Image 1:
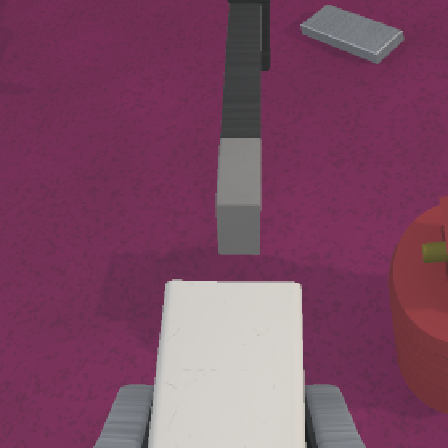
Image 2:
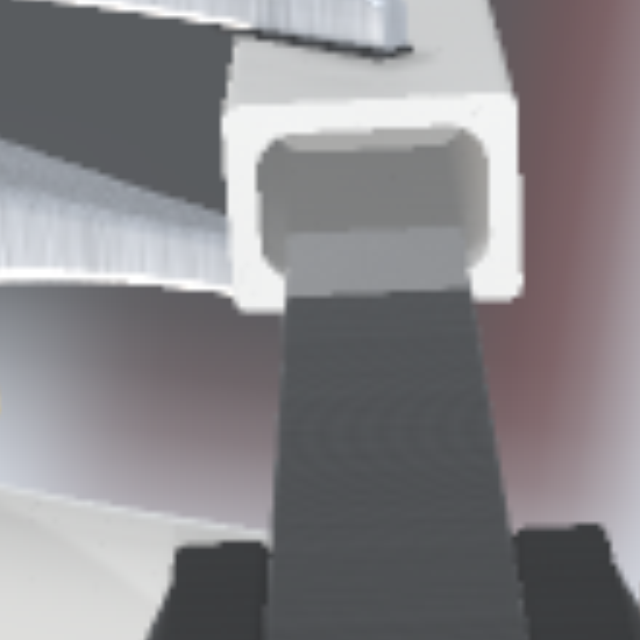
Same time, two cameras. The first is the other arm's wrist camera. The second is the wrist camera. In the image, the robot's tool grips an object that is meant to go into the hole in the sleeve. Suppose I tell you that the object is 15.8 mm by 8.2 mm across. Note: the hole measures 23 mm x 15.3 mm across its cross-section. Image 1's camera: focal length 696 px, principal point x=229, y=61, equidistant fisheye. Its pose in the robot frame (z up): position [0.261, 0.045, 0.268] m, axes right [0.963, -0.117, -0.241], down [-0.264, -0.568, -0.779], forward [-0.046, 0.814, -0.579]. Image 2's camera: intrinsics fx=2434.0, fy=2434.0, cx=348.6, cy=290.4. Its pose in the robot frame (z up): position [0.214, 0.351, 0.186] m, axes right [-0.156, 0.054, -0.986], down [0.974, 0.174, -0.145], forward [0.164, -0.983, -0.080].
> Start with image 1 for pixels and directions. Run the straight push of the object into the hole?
Yes. It's lined up and straight, so guide it straight in.
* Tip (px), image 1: x=238, y=230
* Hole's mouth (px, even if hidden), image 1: x=235, y=327
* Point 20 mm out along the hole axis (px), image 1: x=238, y=236
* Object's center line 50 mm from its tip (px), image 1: x=244, y=66
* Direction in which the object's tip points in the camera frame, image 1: [-0.04, 0.62, -0.78]
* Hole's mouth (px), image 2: x=373, y=204
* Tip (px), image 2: x=377, y=272
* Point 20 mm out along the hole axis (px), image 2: x=377, y=268
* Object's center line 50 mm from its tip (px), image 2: x=388, y=496
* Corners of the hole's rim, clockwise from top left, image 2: x=253, y=135, x=486, y=123, x=491, y=271, x=263, y=282
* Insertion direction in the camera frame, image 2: [-0.01, -0.33, 0.94]
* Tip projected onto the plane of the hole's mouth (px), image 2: x=373, y=204
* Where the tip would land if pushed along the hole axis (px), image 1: x=235, y=327
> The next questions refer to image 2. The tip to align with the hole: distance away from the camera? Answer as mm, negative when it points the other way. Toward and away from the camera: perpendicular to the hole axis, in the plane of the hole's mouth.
0.0
